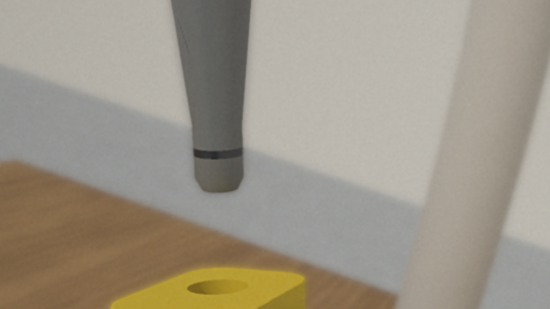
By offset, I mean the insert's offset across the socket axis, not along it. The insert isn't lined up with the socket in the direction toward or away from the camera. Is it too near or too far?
Too far

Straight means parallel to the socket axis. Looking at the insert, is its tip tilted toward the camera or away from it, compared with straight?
away

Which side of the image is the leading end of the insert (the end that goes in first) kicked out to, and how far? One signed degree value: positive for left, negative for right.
-1.6°

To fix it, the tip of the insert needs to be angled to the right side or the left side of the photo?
It needs to be angled to the left side.

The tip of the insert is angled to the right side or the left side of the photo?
It is angled to the right side.
